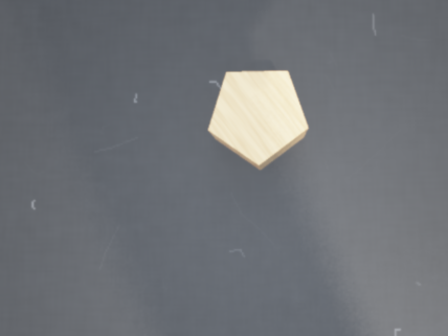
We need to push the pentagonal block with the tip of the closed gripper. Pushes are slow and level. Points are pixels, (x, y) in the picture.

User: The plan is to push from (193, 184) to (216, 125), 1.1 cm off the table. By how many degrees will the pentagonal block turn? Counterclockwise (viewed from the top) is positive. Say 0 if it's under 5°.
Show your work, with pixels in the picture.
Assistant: In the picture, it goes mostly up.
The center of mass is at (258, 118).
The push's line passes left of the center of mass.
Pushing up, left of the center of mass, turns it clockwise.
Answer: -25
